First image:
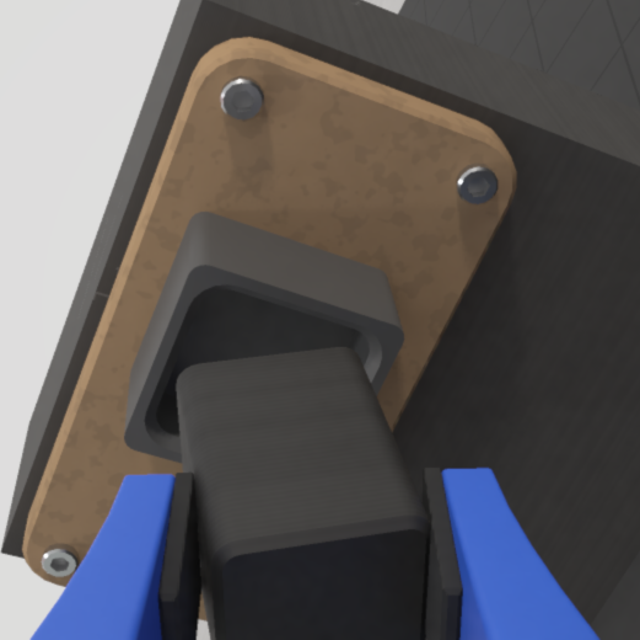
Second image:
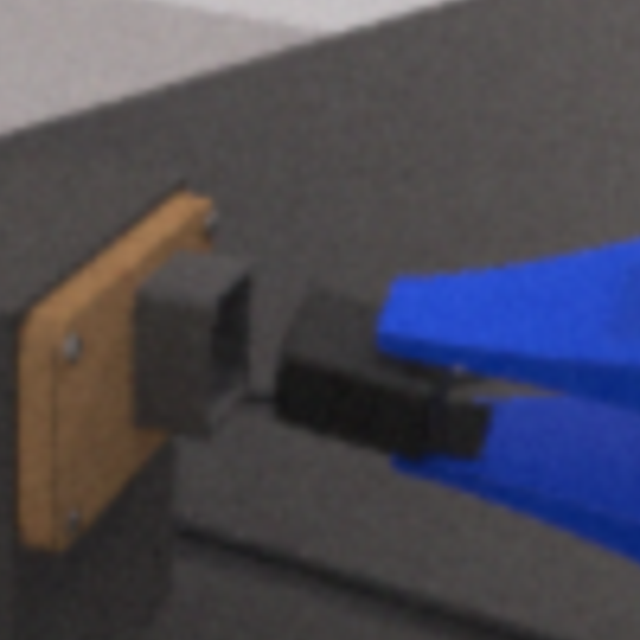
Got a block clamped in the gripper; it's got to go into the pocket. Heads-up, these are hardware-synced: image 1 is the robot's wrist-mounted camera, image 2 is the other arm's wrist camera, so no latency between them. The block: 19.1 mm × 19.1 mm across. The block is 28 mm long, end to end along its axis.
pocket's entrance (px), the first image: [262, 389]
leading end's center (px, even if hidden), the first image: [270, 425]
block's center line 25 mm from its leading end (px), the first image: [319, 595]
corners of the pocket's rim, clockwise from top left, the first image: [208, 287], [379, 342], [311, 480], [148, 434]
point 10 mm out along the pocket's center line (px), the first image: [266, 440]
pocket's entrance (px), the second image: [230, 349]
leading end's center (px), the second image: [291, 352]
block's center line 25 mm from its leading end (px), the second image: [428, 392]
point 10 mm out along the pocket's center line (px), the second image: [285, 358]
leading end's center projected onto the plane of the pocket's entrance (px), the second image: [234, 343]
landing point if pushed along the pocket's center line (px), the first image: [265, 373]
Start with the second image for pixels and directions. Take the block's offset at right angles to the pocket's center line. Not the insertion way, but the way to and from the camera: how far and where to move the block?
2 mm closer to the camera
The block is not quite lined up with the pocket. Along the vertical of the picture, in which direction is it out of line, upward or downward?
Upward
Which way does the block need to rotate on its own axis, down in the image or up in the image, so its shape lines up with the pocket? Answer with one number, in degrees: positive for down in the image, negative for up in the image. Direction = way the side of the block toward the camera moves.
-23
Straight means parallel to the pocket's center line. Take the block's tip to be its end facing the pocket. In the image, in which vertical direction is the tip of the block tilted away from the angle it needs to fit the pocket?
Up
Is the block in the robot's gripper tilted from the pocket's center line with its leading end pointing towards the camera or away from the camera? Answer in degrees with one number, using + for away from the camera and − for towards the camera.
-3
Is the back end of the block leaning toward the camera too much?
No
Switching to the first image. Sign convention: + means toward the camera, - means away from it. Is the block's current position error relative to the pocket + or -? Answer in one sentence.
The error is +.
